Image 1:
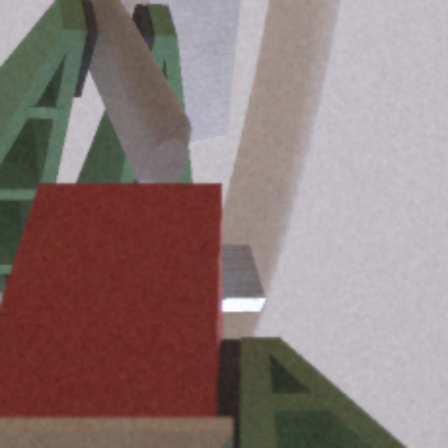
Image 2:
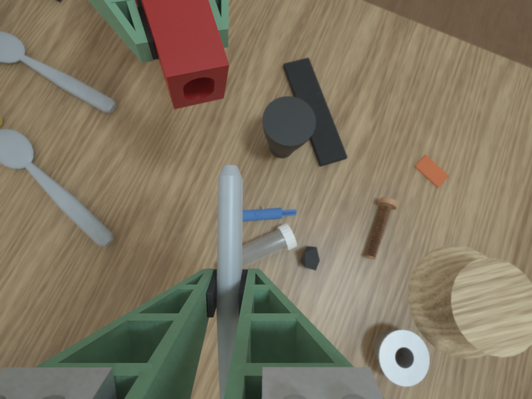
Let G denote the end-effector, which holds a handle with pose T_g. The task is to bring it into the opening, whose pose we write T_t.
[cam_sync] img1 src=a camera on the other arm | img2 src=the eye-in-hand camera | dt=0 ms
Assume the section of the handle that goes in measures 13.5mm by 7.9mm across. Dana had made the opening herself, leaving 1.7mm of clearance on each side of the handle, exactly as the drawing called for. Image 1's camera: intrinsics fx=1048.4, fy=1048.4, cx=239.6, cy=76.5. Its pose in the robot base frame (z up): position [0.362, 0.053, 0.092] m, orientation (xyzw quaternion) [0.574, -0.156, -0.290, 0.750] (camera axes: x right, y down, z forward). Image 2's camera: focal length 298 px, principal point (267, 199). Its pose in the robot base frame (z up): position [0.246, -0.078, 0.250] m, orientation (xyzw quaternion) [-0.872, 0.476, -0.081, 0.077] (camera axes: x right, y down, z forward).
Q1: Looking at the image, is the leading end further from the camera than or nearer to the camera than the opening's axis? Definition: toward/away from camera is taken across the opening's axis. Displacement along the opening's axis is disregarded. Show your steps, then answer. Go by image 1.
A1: Image 1: leading end at (169, 163), opening at (135, 277)
Image 2: leading end at (231, 167), opening at (199, 89)
Let g be the gap along the axis, d the offset away from image 1's camera, and s the offset to the right in image 1
s ≈ 2.5 mm
In image 1 it looks 16.6 mm out along the axis: 0.61 g - 0.79 d + 0.01 s = 16.6
In image 2 it looks 27.0 mm out along the axis: 0.91 g - 0.41 d - 0.01 s = 27.0
Solving: g = 31.0 mm, d = 3.0 mm
=> further
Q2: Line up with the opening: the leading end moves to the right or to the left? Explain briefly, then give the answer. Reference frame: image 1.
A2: Leading end at (169, 163), opening at (135, 277)
Gap along the axis ≈ 30.8 mm
Pushed straight in, it lands at (153, 297)
Its miss has a component of 20.9 px to the right
Scale that way ≈ 8.49 px/mm
Offset = 20.9 / 8.49 = 2.5 mm
=> left
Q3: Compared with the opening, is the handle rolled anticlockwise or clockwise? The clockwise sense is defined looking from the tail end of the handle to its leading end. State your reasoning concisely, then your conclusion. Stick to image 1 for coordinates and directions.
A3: Across its leading end, its midline runs from (153, 163) to (185, 164)
Matched to the opening, that would run from (153, 166) to (185, 161)
So it's rolled about 12° anticlockwise
=> anticlockwise
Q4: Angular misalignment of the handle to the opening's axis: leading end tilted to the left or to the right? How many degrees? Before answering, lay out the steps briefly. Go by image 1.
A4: Leading end at (169, 163)
50 mm back along its center line: (101, 26)
If it were straight, that would be at (185, 26)
The difference has a component of 83.2 px to the left
At about 5.39 px/mm, that's 83.2 / 5.39 = 15.4 mm
Its tail end leans asin(15.4 / 50) = 18° that way, so its leading end points to the right
=> 18° right
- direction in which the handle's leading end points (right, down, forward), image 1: [0.31, 0.44, -0.84]
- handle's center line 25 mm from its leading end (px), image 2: (230, 238)
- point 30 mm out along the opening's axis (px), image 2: (224, 168)
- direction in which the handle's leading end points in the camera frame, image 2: [0.00, -1.00, 0.07]
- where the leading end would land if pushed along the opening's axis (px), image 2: (204, 84)
